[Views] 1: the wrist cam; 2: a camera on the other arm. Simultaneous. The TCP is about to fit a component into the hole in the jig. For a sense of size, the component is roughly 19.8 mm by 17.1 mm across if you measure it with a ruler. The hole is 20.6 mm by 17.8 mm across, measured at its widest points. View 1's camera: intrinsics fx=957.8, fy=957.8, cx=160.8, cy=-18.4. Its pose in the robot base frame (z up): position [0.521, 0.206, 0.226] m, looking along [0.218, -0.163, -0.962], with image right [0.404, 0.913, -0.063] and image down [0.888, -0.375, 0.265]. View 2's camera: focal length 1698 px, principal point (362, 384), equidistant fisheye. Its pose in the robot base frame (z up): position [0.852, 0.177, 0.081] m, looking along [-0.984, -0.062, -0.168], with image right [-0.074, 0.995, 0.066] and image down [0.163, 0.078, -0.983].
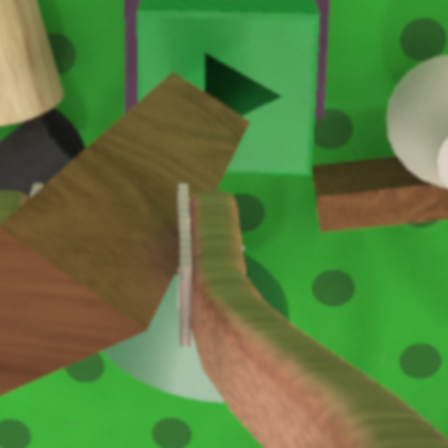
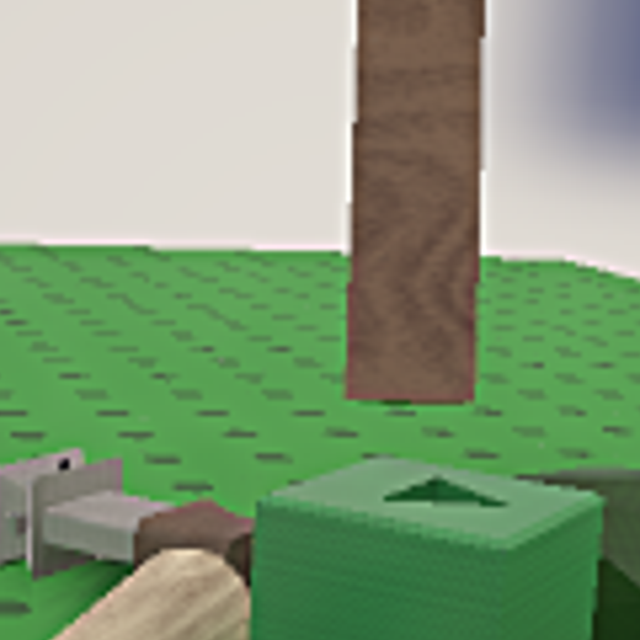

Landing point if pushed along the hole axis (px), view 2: (401, 486)
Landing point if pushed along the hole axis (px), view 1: (199, 95)
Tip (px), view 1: (197, 118)
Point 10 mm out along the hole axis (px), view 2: (447, 430)
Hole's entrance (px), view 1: (230, 95)
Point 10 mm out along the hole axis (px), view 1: (230, 112)
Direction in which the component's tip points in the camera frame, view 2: [-0.03, 1.00, -0.06]
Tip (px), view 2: (407, 403)
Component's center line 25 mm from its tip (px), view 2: (412, 241)
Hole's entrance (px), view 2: (442, 494)
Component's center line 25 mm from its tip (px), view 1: (176, 146)
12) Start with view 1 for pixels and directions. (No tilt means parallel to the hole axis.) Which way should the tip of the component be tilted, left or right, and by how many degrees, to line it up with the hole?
Left, 8 degrees
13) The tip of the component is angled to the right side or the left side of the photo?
It is angled to the right side.
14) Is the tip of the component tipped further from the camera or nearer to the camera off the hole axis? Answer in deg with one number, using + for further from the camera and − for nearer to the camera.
11
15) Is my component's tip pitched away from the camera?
Yes.
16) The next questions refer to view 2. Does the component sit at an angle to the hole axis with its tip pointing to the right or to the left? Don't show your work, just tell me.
Right
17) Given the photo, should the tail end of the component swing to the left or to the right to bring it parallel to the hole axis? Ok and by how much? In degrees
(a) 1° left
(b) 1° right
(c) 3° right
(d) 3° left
c
